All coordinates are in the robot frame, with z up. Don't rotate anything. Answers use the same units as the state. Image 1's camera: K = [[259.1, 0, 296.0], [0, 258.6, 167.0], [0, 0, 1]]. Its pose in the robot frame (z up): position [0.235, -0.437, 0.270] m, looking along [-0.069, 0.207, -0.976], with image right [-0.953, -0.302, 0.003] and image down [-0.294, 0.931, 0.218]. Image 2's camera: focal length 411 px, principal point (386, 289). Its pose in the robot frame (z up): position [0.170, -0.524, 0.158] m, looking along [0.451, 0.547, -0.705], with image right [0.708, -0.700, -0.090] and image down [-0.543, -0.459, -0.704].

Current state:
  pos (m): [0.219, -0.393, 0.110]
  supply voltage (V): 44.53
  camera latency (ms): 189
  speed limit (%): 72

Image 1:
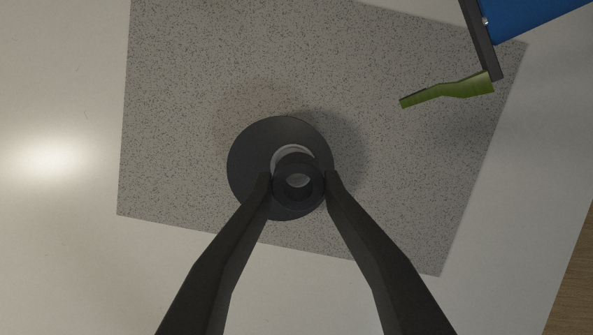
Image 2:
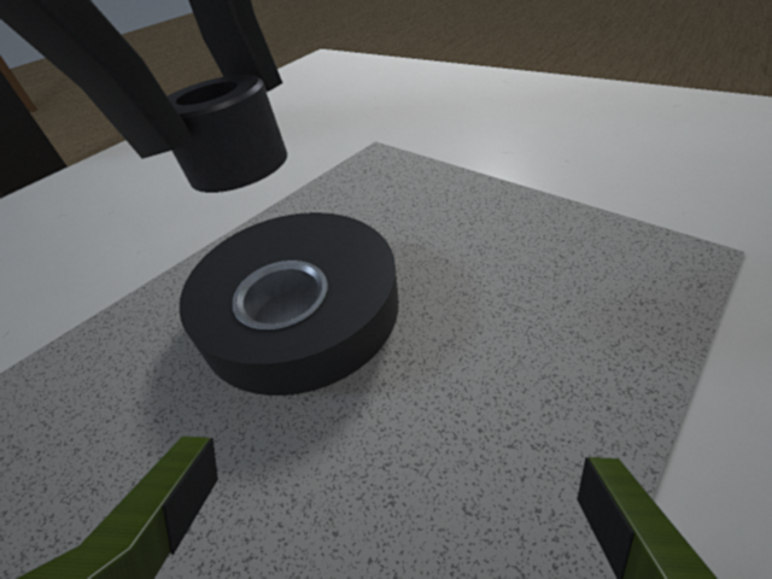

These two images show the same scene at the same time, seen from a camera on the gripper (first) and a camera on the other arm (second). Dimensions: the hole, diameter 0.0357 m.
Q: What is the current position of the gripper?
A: [0.219, -0.393, 0.110]
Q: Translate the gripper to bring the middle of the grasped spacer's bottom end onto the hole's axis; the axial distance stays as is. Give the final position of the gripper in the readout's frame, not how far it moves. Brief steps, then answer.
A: Now at [0.219, -0.393, 0.110]
Move by [0.001, 0.010, 0.000]
x: 0.219 + 0.001 = 0.220
y: -0.393 + 0.010 = -0.383
z: 0.110 + 0.000 = 0.110
Final answer: [0.220, -0.383, 0.110]
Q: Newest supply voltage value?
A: 44.53 V
